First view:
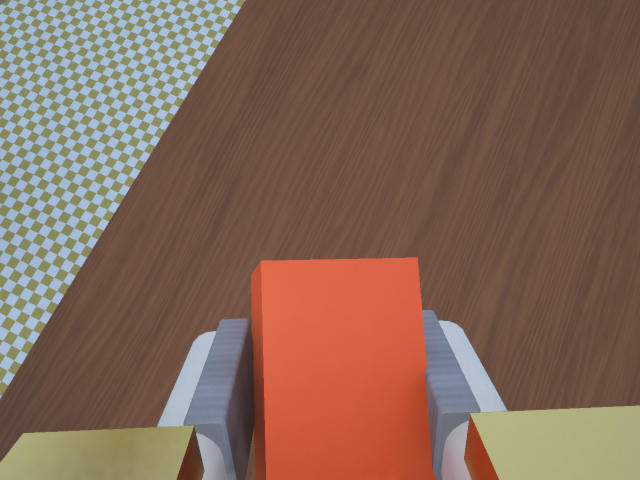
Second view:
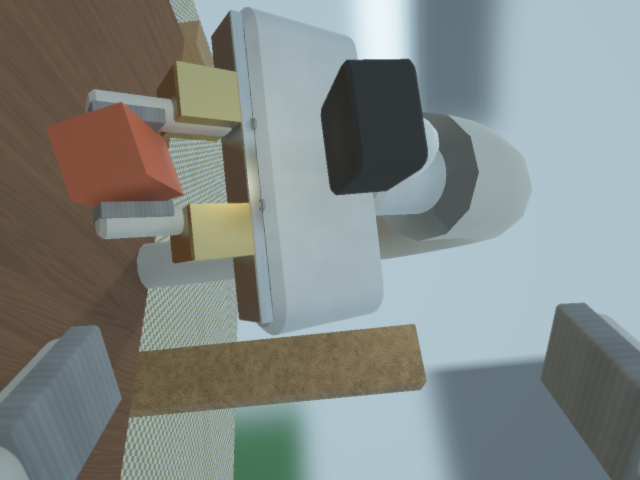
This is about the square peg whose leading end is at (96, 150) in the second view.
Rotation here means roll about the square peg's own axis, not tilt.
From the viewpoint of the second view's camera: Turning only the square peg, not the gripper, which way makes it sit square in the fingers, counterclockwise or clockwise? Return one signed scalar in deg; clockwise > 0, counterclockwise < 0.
14
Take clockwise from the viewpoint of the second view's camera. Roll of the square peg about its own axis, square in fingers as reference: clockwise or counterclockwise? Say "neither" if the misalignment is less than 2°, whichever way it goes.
counterclockwise
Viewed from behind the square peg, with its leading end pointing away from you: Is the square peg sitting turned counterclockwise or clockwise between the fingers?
clockwise
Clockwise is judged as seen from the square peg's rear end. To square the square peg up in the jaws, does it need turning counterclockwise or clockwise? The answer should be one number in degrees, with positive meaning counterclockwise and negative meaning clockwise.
14
